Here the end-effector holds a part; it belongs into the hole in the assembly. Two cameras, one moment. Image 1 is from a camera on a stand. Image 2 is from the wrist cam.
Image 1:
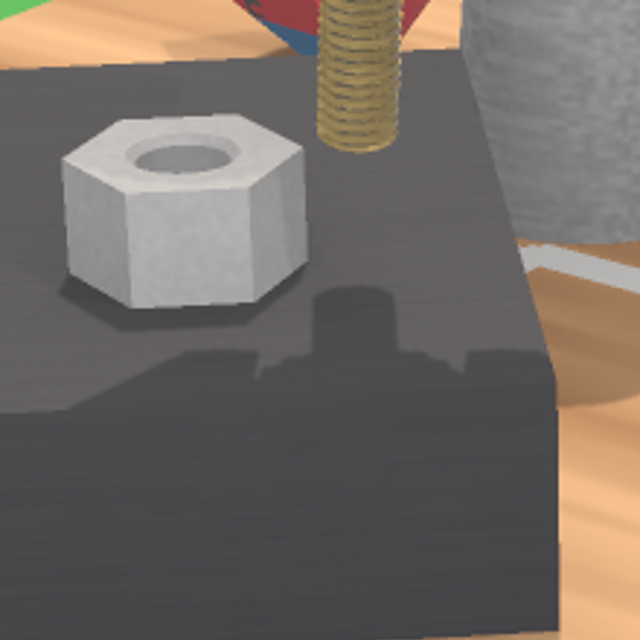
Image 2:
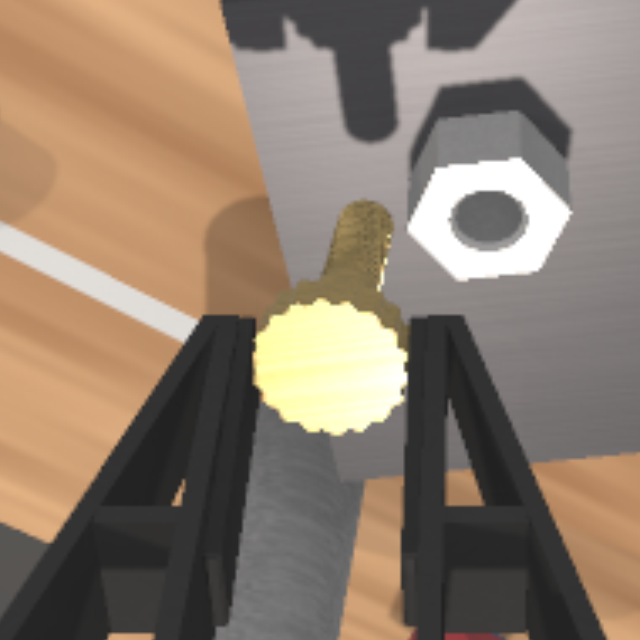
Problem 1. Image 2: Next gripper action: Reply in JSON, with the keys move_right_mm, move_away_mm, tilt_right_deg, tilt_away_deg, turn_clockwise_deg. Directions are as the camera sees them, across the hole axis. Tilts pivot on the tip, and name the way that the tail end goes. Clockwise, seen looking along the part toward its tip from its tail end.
{"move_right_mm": 10.6, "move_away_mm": 0.5, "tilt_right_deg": 4, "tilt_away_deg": 9, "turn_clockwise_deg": 0}
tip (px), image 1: [356, 133]
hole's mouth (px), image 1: [182, 153]
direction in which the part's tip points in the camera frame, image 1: [-0.06, 0.80, 0.60]
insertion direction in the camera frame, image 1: [0.01, 0.89, 0.46]
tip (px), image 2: [366, 223]
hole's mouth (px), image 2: [488, 220]
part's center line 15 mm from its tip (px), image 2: [342, 314]
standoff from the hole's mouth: 2 mm
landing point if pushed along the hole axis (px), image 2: [366, 212]
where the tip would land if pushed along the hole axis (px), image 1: [357, 158]
